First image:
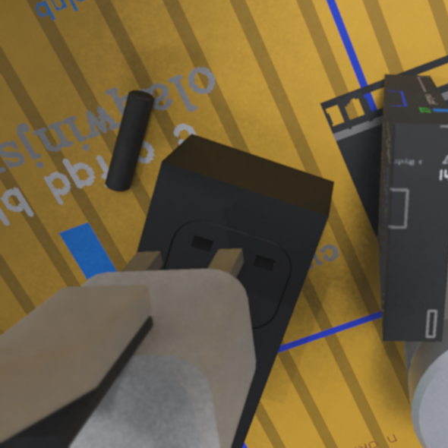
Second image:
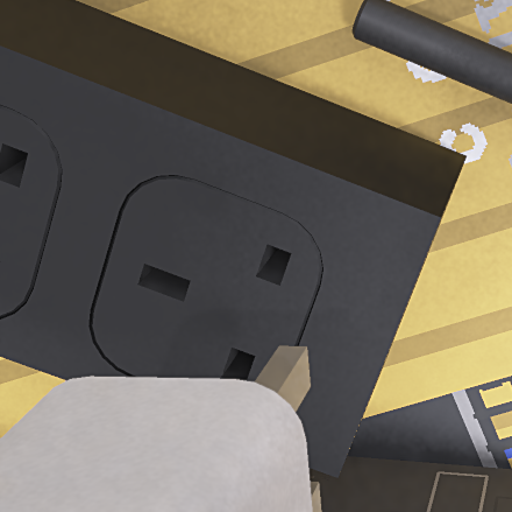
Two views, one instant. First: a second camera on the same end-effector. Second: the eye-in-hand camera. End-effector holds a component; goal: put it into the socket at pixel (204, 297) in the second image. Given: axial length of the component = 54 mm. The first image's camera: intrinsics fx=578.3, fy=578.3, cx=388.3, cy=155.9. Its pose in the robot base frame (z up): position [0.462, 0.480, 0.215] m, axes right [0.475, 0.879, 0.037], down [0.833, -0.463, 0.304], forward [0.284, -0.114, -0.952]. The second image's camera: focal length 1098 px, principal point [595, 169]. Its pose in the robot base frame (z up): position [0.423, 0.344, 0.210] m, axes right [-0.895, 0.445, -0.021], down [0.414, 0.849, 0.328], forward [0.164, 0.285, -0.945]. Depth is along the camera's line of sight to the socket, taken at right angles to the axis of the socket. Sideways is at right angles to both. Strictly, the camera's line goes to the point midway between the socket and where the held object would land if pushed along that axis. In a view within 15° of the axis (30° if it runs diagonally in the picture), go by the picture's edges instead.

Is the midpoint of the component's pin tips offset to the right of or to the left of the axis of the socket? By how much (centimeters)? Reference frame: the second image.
Right, 1.6 cm
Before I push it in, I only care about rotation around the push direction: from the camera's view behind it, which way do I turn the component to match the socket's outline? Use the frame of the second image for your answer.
Clockwise
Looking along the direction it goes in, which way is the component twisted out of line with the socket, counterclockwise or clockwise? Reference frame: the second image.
It's twisted 23° counterclockwise out of line.
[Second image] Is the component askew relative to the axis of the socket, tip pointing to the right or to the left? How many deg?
Right, 2°
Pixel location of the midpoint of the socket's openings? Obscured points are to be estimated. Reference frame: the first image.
[225, 276]
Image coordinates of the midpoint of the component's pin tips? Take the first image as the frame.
[196, 286]
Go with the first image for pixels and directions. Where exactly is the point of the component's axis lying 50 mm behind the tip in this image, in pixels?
[117, 424]
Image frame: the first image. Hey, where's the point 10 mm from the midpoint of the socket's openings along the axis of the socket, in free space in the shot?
[218, 291]
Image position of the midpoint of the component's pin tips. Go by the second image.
[237, 431]
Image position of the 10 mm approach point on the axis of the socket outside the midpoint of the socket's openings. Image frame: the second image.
[183, 323]
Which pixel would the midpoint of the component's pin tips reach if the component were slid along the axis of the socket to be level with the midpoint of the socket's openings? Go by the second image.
[308, 313]
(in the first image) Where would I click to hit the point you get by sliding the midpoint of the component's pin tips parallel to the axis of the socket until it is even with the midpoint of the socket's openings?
[227, 228]
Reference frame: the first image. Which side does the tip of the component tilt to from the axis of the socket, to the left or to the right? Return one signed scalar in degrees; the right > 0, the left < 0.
1
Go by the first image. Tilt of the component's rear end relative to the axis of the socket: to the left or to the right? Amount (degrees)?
Left, 1°
